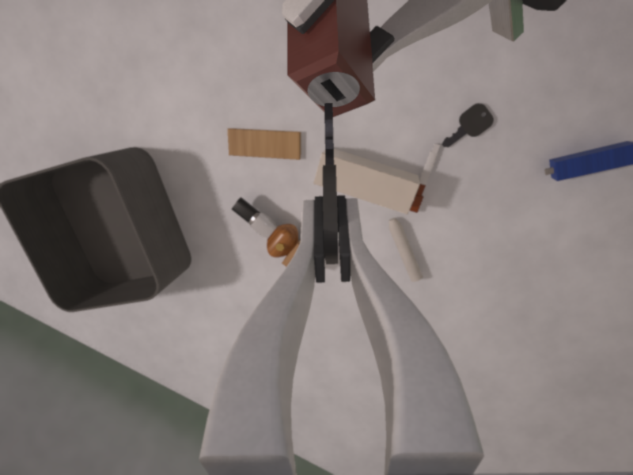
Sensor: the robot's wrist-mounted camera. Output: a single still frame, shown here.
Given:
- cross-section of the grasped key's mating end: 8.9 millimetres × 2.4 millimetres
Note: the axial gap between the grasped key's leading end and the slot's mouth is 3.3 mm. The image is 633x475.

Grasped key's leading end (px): [328, 105]

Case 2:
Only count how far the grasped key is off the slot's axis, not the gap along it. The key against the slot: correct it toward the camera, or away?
toward the camera

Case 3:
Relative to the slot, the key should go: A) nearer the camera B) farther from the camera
A
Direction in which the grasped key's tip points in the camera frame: [-0.01, -0.97, 0.25]

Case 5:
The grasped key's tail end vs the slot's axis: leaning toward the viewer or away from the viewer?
Away

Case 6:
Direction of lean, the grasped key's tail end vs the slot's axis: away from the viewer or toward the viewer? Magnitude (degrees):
3° away

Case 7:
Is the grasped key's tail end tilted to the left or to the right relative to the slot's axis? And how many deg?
1° left
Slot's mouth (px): [333, 90]

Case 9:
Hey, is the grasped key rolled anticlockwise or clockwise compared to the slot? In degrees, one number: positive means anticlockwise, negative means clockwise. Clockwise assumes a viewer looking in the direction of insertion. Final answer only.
-29
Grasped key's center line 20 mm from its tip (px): [330, 169]
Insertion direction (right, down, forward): [-0.02, -0.95, 0.30]

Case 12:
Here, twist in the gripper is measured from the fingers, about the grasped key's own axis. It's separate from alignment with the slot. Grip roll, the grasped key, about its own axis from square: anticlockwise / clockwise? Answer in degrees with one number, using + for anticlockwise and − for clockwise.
1
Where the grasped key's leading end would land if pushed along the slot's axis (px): [328, 96]
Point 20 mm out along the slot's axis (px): [336, 152]
